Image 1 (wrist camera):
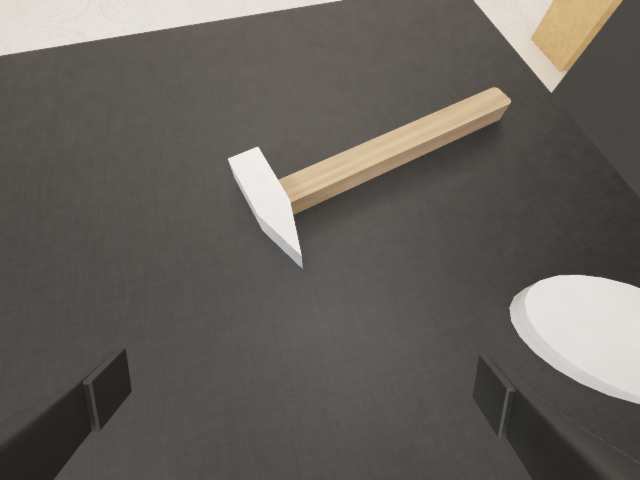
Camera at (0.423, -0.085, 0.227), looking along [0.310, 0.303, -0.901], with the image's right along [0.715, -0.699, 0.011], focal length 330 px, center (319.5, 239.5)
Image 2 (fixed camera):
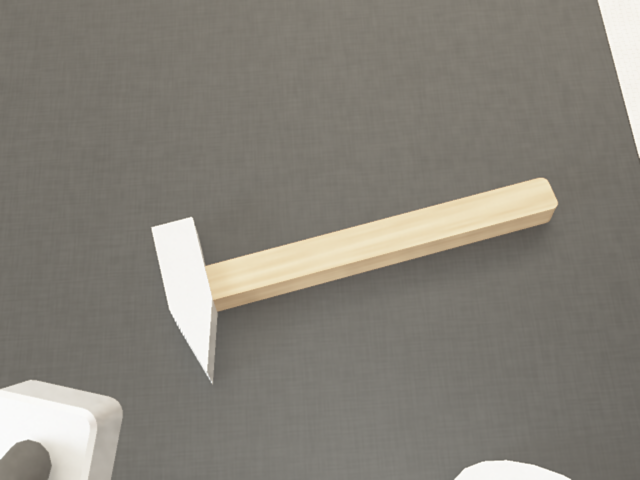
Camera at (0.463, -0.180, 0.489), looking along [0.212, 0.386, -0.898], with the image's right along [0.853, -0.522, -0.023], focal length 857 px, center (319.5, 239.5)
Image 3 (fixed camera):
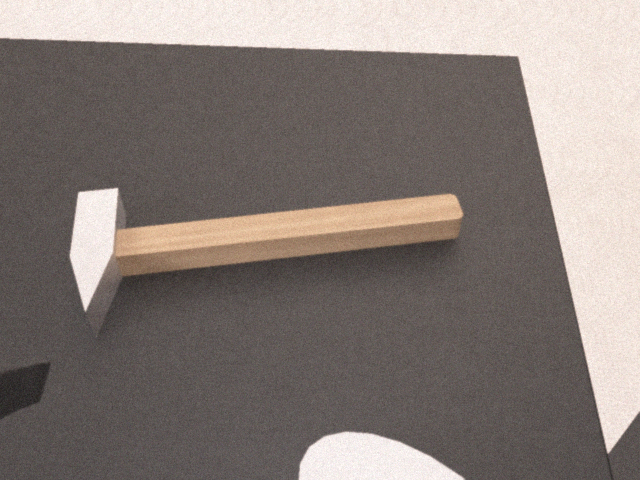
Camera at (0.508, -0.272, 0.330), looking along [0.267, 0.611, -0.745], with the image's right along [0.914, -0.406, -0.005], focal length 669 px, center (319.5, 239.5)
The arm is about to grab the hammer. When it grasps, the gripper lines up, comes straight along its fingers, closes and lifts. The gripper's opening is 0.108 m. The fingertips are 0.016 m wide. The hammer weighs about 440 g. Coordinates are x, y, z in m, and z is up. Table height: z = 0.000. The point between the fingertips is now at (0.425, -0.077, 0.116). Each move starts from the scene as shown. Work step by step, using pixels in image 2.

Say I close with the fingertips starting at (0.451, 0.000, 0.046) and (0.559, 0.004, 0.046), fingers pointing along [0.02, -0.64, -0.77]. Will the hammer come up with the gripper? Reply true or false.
Open fingertips: (145, 356) and (312, 255)
Their height above the table: 0.046 m
Way in: clear.
Between the pads: nothing. They close 0.021 m short of it.
Answer: false

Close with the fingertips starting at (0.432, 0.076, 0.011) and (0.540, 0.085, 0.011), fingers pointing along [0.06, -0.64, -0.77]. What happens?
Open fingertips: (75, 289) and (222, 194)
Their height above the table: 0.011 m
Way in: clear.
The fingers overlap it by 0.008 m from their tips.
They meet a corner or a slope.
That's too steep for friction to hold.
Answer: It slips out as the fingers close.
